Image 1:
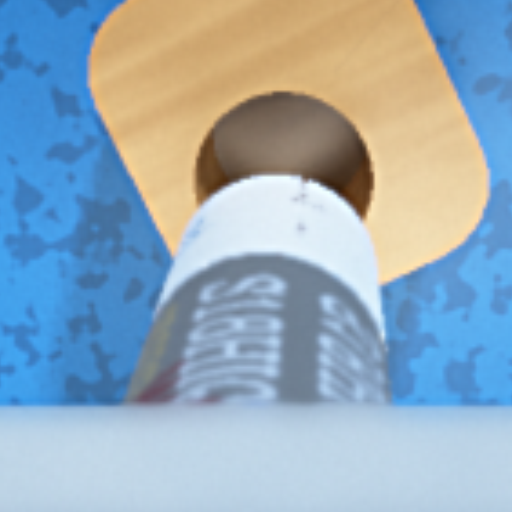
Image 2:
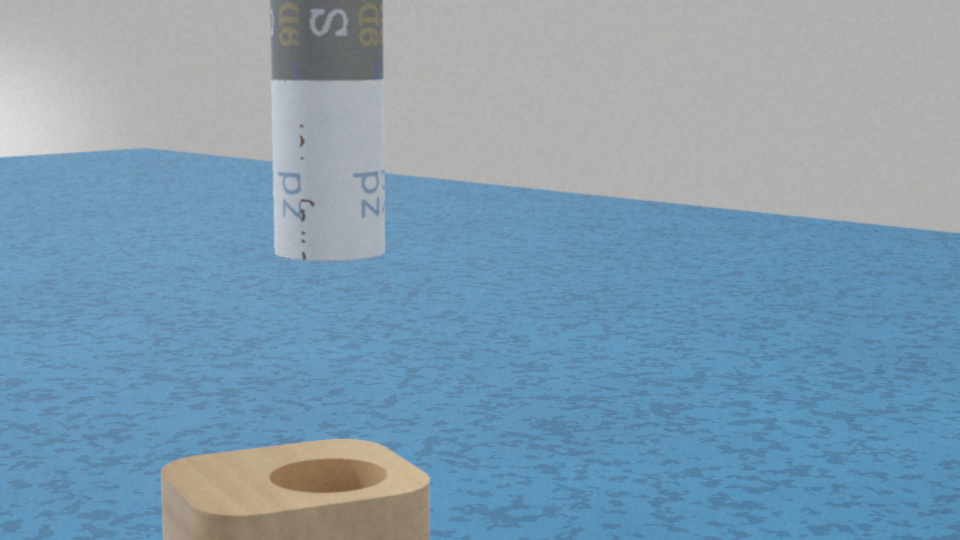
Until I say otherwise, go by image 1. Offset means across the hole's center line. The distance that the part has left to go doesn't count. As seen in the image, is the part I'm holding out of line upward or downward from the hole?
downward
